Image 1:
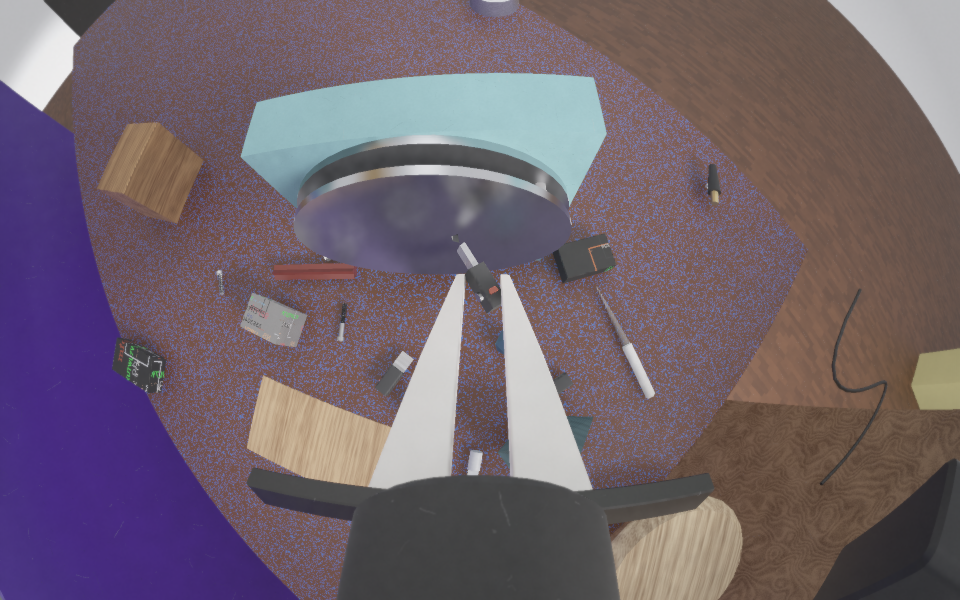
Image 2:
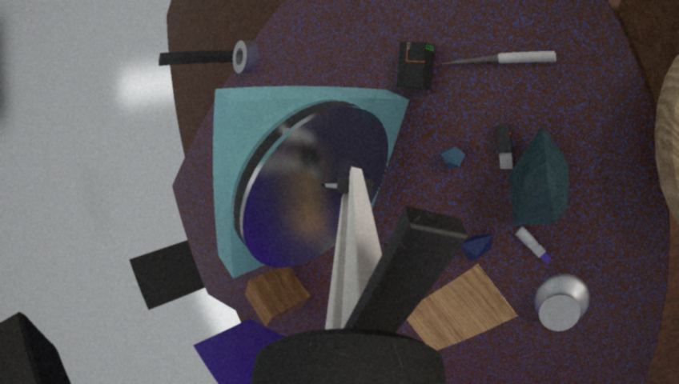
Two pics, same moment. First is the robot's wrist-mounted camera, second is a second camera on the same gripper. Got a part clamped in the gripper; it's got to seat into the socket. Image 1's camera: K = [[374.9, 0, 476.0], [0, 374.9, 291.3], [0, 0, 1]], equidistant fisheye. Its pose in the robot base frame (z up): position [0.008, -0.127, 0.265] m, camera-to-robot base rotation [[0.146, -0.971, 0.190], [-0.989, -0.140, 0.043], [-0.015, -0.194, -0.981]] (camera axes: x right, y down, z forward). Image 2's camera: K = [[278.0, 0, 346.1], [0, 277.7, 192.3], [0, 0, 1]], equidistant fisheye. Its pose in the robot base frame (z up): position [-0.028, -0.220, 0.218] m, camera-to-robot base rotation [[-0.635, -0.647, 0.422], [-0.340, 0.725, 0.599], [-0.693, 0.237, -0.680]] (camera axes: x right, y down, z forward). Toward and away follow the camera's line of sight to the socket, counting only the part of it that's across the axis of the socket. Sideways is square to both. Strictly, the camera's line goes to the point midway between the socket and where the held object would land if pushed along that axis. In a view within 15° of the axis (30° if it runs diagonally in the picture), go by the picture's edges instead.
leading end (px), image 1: (460, 247)
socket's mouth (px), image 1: (455, 238)
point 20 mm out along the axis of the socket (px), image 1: (455, 279)
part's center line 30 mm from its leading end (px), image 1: (494, 302)
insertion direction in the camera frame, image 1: [-0.02, -0.98, 0.19]
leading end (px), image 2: (329, 186)
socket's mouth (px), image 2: (326, 184)
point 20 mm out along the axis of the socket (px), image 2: (346, 199)
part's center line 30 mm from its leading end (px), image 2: (364, 186)
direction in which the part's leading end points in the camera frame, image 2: [-0.73, -0.02, 0.68]
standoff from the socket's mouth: 5.4 mm
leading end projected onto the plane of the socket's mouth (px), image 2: (324, 182)
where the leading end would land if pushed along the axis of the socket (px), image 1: (460, 236)
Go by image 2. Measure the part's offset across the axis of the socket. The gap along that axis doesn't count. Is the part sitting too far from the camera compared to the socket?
No
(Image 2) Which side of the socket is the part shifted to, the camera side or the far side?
The camera side, 3.7 mm.
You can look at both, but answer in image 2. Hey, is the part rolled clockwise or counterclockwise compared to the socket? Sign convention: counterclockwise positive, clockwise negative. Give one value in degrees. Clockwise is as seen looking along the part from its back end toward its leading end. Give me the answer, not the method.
-20.0
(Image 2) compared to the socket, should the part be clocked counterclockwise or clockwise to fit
counterclockwise
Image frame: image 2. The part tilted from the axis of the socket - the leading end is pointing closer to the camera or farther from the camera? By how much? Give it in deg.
farther, 18.6°
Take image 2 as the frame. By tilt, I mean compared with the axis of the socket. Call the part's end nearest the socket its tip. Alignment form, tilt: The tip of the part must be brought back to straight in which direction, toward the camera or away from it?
The tip must be brought back 18.6° toward the camera.
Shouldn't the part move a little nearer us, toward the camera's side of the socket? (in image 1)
No
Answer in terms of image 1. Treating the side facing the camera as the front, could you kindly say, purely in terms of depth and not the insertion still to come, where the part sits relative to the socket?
In front of it
